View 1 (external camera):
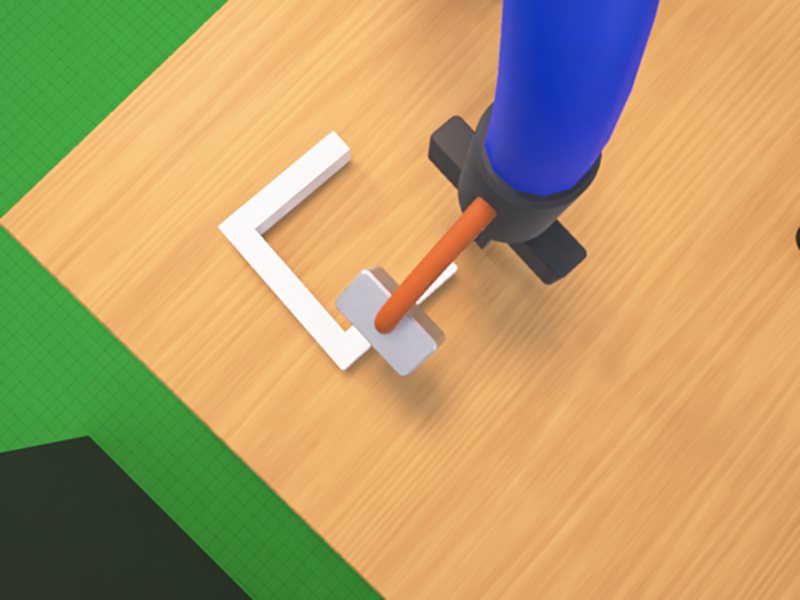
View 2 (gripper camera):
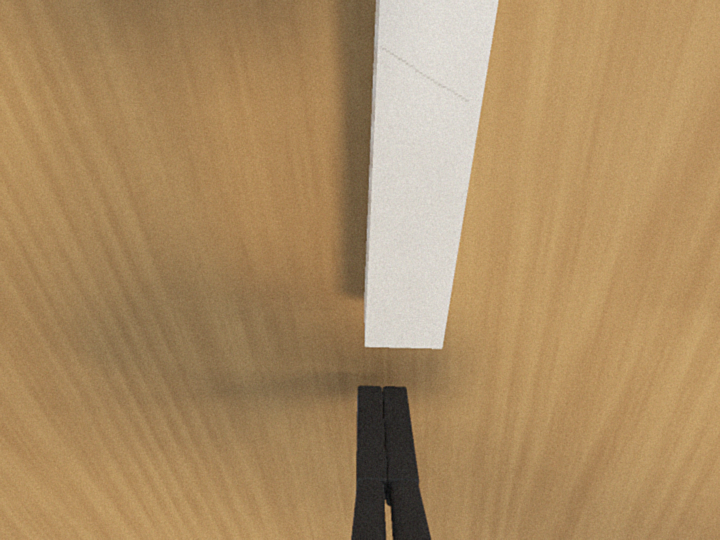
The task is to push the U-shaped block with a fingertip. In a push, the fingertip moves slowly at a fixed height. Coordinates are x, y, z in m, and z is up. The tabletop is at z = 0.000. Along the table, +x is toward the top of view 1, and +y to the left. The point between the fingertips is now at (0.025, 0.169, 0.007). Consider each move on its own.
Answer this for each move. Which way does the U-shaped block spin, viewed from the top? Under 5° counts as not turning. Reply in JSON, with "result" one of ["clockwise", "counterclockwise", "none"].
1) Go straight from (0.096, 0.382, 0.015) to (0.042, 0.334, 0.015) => {"result": "none"}
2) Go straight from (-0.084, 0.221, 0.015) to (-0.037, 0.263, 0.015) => {"result": "none"}
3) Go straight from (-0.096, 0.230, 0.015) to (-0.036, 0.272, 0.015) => {"result": "none"}
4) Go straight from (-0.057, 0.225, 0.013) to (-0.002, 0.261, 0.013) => {"result": "counterclockwise"}
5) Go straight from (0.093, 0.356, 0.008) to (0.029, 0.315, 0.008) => {"result": "none"}
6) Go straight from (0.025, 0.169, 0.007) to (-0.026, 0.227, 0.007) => {"result": "clockwise"}
